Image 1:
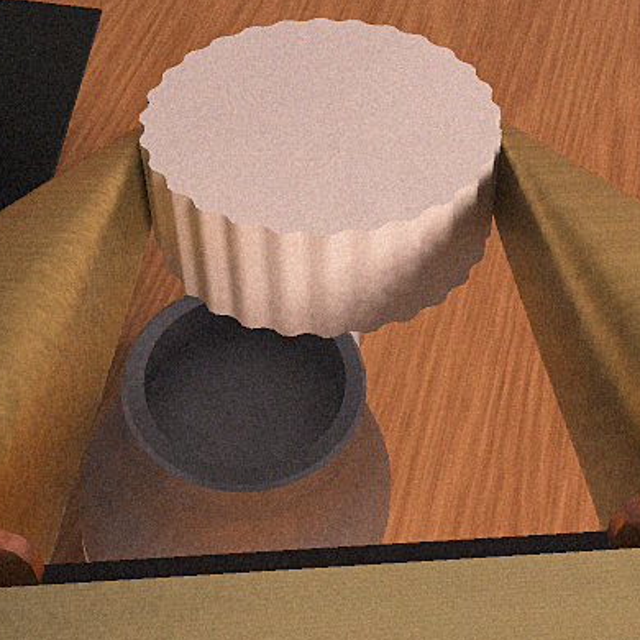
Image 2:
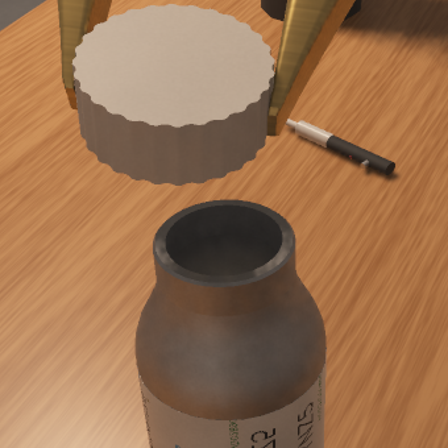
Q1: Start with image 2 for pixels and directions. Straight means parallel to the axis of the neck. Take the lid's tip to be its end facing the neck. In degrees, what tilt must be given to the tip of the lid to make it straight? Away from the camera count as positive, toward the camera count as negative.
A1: -10°
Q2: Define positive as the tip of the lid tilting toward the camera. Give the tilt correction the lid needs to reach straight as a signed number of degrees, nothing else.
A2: 10
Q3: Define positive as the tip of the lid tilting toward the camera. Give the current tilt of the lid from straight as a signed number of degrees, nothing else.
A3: -10
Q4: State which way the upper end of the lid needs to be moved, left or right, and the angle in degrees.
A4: Left, 4 degrees
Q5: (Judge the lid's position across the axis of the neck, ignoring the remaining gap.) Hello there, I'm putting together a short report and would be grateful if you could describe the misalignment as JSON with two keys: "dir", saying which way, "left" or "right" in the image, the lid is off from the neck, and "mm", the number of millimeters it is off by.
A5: {"dir": "left", "mm": 8.8}
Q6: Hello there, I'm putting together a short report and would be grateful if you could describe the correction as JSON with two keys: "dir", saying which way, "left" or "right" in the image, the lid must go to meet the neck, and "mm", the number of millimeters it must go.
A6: {"dir": "right", "mm": 8.8}
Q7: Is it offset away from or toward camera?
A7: Toward
